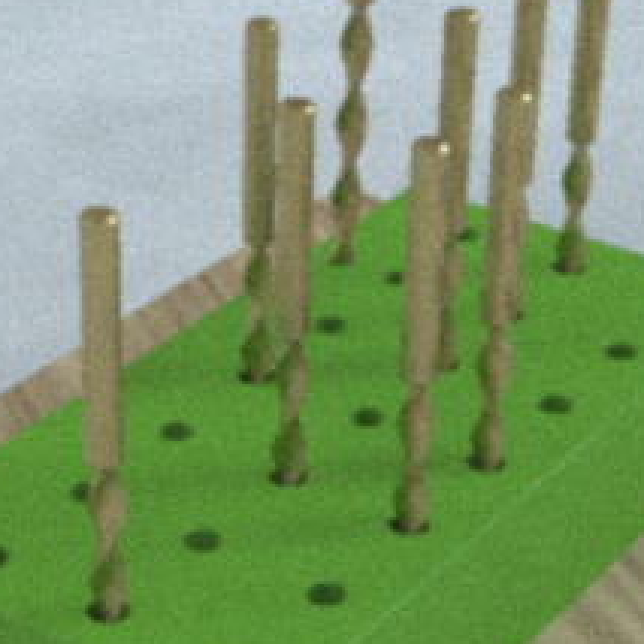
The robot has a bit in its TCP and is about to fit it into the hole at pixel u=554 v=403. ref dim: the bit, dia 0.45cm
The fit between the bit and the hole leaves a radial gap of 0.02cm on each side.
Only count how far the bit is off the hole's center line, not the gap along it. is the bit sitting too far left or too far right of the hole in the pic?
too far left

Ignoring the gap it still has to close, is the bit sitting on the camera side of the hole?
No

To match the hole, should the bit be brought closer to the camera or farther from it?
Closer

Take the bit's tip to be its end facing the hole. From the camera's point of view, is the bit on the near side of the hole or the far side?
The far side.
